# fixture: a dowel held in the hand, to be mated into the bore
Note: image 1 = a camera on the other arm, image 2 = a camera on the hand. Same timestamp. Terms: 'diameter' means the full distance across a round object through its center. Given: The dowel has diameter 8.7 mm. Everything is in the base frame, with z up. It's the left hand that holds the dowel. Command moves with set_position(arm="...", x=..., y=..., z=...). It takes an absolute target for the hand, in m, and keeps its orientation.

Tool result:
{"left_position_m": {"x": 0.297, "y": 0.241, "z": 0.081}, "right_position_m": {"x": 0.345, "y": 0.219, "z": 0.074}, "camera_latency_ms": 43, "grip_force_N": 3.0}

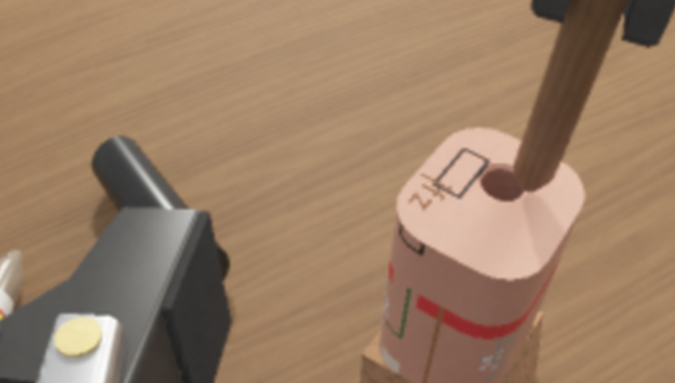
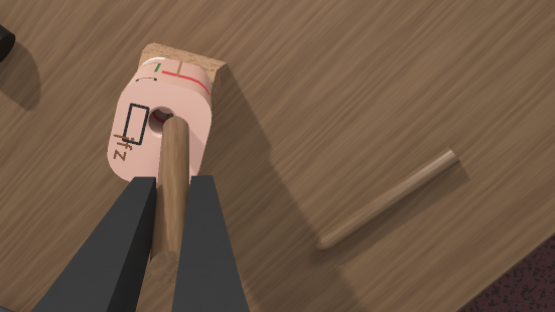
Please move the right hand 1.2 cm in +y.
set_position(arm="right", x=0.345, y=0.231, z=0.074)
